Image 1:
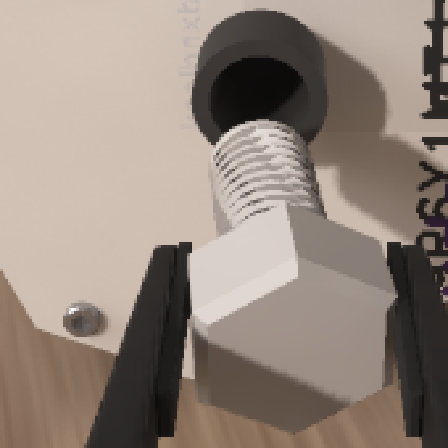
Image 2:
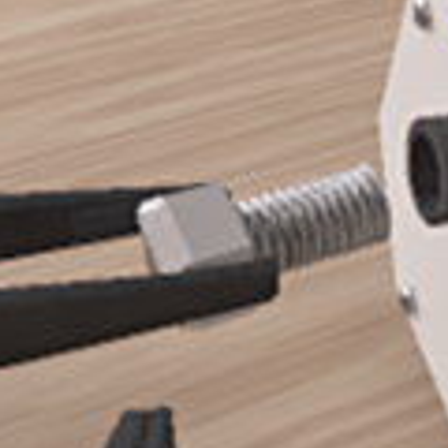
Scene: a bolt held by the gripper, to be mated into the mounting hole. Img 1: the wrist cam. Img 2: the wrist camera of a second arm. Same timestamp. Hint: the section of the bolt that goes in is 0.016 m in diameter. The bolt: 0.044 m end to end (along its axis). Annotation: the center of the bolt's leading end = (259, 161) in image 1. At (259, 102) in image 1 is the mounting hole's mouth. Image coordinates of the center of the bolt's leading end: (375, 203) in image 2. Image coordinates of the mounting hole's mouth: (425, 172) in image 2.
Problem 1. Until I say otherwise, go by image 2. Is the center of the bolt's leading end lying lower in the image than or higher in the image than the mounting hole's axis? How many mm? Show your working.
Tip at (375, 203), mounting hole at (425, 172)
Gap along the axis ≈ 10.3 mm
Pushed straight in, it lands at (424, 196)
Its miss has a component of 23.7 px toward the bottom of the picture
Scale that way ≈ 5.13 px/mm
Offset = 23.7 / 5.13 = 4.6 mm
Answer: lower, 4.6 mm
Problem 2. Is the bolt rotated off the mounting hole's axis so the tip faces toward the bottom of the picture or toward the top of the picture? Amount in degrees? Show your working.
Tip at (375, 203)
30 mm back along its center line: (233, 246)
If it were straight, that would be at (226, 224)
The difference has a component of 22.7 px toward the bottom of the picture
At about 5.34 px/mm, that's 22.7 / 5.34 = 4.3 mm
Its tail end leans asin(4.3 / 30) = 8° that way, so its tip points toward the top of the picture
Answer: up, 8°
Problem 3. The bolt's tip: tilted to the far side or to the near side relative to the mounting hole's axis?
far side
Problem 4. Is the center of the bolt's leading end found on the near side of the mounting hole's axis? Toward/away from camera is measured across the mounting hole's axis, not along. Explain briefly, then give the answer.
Image 2: tip at (375, 203), mounting hole at (425, 172)
Image 1: tip at (259, 161), mounting hole at (259, 102)
Let g be the gap along the axis, d the offset away from image 2's camera, and s the offset downward in image 2
s ≈ 4.6 mm
In image 2 it looks 10.4 mm out along the axis: 0.93 g + 0.36 d = 10.4
In image 1 it looks 0.5 mm across the axis (right is positive): -0.85 d + 0.53 s = 0.5
Solving: g = 10.3 mm, d = 2.3 mm
Answer: no
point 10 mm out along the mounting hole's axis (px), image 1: (258, 130)
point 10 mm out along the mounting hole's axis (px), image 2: (377, 179)
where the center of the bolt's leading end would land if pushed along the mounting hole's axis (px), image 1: (261, 131)
